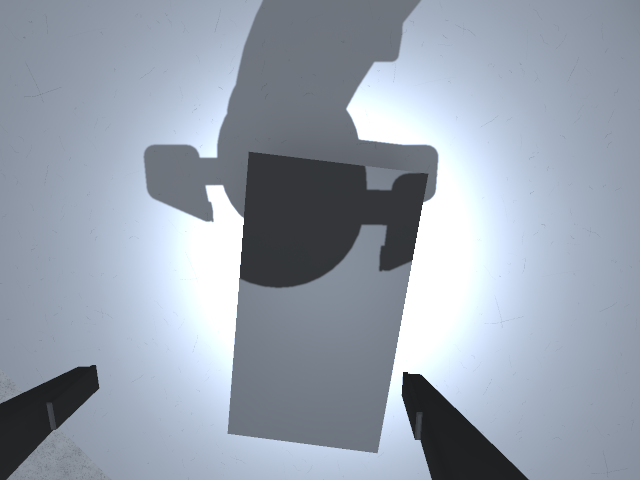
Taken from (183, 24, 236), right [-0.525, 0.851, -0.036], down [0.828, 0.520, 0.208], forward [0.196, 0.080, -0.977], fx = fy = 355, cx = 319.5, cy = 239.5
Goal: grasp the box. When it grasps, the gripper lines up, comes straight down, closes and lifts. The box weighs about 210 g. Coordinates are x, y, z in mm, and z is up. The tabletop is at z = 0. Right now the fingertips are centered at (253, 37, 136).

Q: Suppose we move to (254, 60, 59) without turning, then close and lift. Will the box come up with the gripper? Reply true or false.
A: true

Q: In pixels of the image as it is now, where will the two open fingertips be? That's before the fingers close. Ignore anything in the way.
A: (229, 315) and (410, 318)
